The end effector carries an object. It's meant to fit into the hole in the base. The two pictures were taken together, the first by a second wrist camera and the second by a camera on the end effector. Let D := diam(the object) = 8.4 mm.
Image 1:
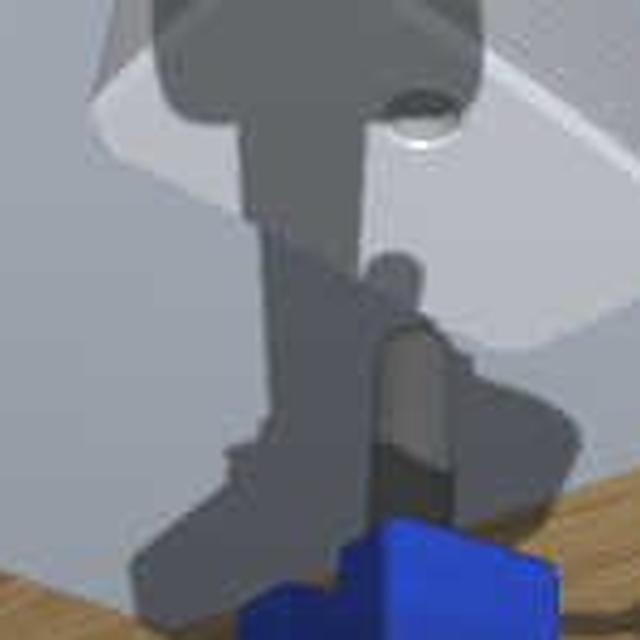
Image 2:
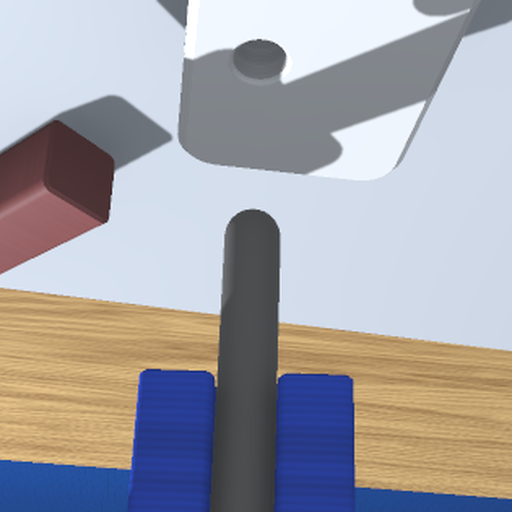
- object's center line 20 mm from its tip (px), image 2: (248, 334)
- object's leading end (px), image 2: (253, 214)
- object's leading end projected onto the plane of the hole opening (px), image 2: (259, 63)
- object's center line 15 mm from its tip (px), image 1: (412, 461)
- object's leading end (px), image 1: (416, 330)
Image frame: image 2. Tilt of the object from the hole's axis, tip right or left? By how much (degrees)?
0 degrees
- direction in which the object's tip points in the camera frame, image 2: [0.04, -0.93, 0.37]
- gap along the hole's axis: 29 mm
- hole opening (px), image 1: (421, 120)
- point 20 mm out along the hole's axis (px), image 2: (256, 164)
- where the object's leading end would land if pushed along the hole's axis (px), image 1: (422, 119)
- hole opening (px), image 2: (259, 63)
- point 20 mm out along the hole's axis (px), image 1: (417, 259)
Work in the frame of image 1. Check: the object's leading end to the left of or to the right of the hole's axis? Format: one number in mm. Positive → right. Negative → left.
0
